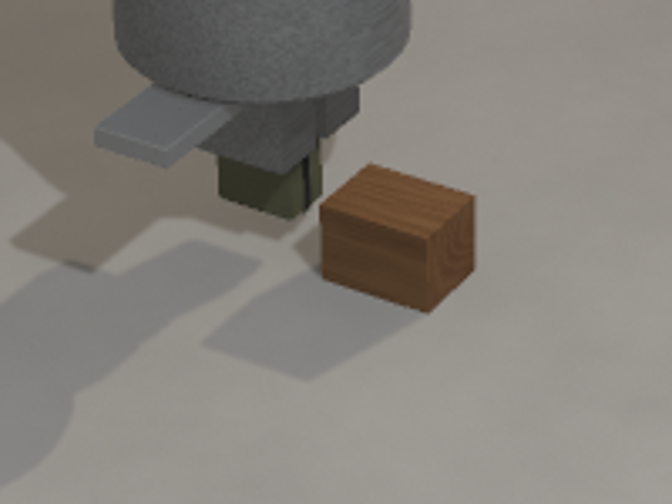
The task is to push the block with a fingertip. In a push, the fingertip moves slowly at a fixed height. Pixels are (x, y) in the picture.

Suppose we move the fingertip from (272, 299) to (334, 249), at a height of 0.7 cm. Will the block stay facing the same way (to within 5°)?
No.
